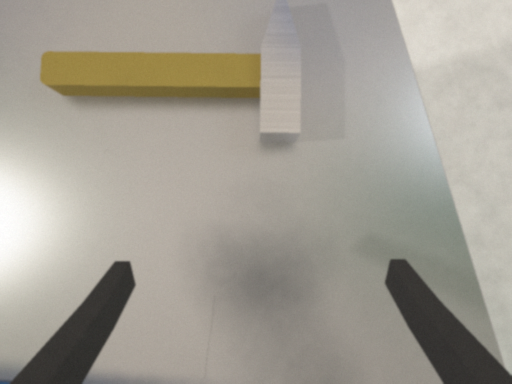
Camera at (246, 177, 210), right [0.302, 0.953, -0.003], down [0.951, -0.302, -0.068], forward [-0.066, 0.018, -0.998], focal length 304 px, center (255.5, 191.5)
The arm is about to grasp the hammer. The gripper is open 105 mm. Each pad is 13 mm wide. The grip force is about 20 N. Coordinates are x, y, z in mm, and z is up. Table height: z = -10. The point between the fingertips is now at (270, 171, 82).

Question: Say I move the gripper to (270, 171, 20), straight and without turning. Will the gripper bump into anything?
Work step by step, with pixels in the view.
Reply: Path of the gripper's tip: (260, 272) to (259, 252)
Height above the table: 92 mm to 30 mm
Nothing is in the way.
Answer: No.

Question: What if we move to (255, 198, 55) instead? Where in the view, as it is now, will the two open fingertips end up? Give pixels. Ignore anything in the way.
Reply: (198, 217) and (404, 215)

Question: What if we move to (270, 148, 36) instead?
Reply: (127, 269) and (313, 268)
